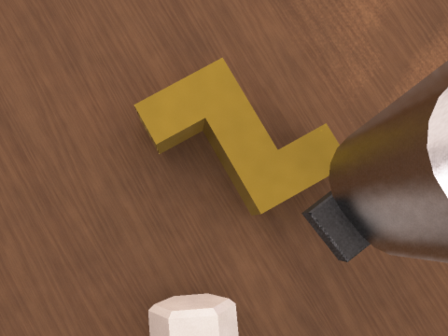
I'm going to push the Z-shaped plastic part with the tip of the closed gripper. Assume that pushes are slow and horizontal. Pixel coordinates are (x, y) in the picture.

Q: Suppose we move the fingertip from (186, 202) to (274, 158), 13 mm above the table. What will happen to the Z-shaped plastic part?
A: It slides, and turns counterclockwise by about 30° (seen from above).
